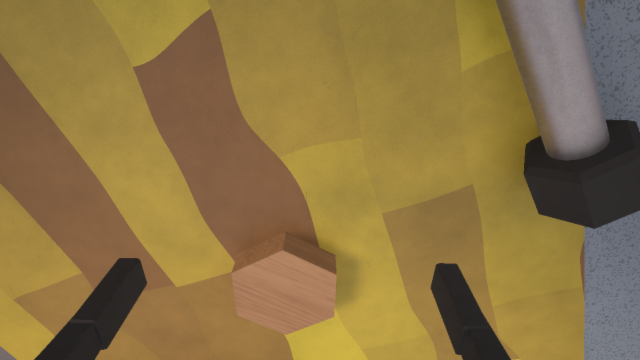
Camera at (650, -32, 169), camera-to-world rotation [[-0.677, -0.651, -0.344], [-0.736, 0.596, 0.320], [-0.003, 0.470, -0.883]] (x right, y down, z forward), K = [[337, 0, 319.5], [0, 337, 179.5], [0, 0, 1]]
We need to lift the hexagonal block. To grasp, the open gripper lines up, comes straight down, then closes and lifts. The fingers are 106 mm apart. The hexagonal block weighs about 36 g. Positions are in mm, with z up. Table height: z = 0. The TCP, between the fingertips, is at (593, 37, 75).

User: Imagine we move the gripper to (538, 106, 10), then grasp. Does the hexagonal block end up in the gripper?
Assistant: Yes.
